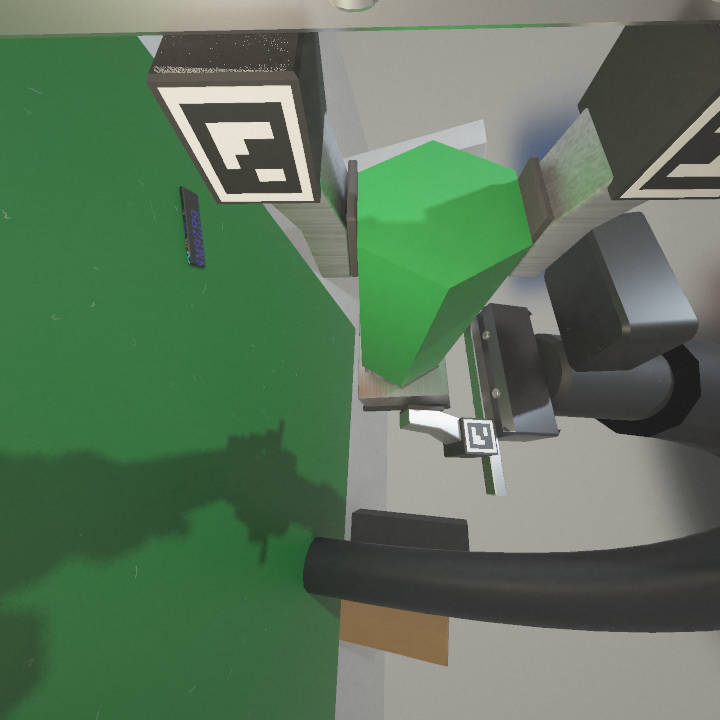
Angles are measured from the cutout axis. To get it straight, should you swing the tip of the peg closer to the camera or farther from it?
closer
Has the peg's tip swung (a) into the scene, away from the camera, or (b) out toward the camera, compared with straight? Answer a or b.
a
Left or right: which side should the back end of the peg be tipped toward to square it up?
Left
